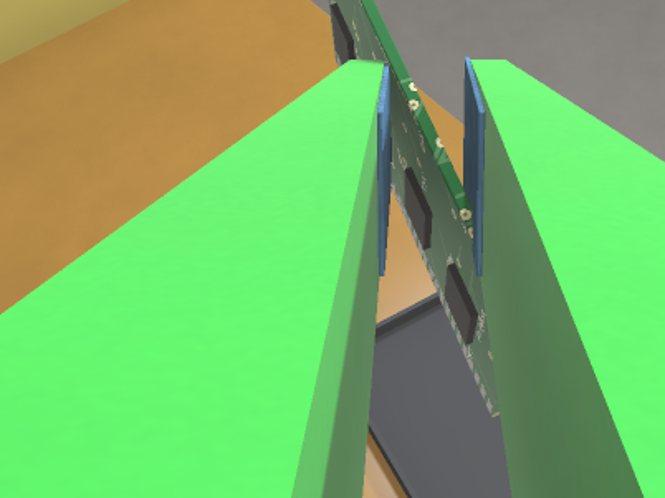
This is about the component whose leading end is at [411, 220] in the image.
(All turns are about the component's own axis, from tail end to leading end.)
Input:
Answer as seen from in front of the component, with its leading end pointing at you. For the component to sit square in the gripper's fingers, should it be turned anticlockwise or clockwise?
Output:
Anticlockwise
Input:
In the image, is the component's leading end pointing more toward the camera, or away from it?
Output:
Away
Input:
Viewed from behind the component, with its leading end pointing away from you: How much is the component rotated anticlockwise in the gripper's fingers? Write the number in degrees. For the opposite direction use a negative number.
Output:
+22
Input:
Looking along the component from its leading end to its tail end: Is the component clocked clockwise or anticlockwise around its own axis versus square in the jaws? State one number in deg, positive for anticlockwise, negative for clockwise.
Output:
-22
